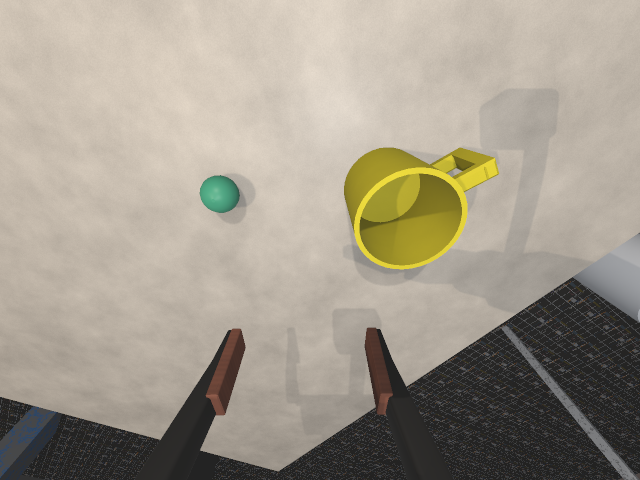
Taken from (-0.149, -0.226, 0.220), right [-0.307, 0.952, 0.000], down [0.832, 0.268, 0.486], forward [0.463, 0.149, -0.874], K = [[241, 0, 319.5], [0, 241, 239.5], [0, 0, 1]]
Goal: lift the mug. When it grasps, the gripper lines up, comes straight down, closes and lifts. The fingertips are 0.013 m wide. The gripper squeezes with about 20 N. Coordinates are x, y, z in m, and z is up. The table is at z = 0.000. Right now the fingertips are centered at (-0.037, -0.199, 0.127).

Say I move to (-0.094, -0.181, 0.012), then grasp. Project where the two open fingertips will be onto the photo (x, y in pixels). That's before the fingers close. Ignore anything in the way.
(310, 191) and (388, 190)

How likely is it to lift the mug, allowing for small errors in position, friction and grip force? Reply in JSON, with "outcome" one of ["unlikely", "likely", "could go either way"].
{"outcome": "likely"}

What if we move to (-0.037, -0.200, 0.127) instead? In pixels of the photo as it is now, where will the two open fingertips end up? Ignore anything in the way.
(242, 337) and (364, 336)

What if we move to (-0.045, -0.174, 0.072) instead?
(298, 276) and (387, 275)

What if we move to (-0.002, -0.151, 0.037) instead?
(311, 293) and (381, 293)

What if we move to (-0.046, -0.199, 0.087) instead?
(261, 280) and (360, 279)

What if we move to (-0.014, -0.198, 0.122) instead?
(241, 354) and (351, 354)

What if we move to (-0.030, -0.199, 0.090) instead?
(256, 299) and (353, 298)

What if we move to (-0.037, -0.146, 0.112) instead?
(330, 335) and (435, 334)
